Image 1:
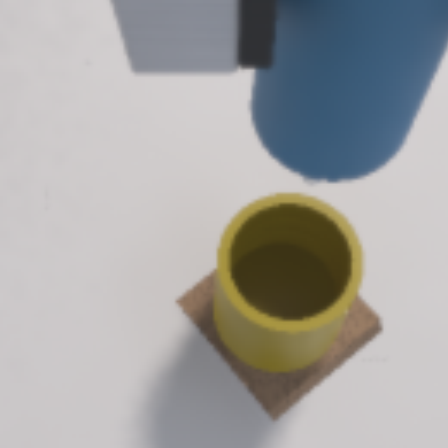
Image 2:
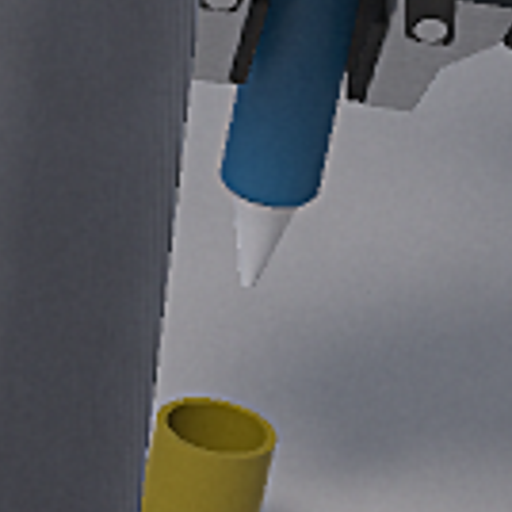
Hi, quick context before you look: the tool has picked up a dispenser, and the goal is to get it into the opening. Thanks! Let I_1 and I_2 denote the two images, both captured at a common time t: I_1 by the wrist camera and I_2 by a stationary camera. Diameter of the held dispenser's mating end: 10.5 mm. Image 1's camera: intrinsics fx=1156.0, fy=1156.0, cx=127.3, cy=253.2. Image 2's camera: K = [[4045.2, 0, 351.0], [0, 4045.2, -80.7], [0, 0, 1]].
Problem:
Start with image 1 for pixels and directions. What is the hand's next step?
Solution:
It's lined up and straight, so push it straight in.
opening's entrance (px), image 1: (290, 261)
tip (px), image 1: (311, 175)
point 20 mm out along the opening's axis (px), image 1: (305, 203)
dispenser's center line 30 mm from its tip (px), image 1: (352, 32)
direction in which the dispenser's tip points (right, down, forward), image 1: [0.04, 0.31, 0.95]
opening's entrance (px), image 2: (216, 427)
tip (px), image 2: (247, 284)
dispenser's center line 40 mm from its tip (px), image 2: (300, 32)
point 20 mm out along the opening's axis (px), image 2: (243, 307)
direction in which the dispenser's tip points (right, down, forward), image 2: [-0.20, 0.92, 0.34]
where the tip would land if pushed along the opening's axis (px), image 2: (215, 431)
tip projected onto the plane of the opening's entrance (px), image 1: (292, 250)
